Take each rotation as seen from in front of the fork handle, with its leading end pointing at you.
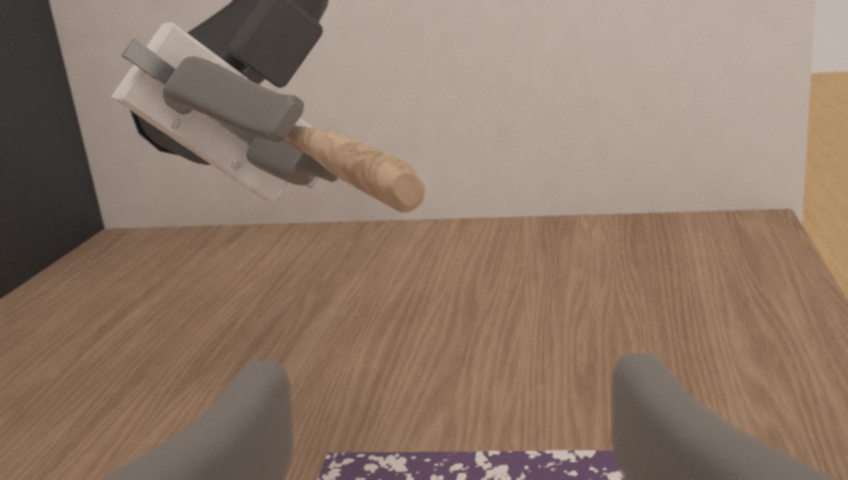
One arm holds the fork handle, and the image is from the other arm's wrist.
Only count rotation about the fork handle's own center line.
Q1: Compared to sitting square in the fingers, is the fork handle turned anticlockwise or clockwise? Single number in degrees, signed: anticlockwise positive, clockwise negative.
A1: -15
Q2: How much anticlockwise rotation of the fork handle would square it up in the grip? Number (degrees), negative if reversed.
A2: 15
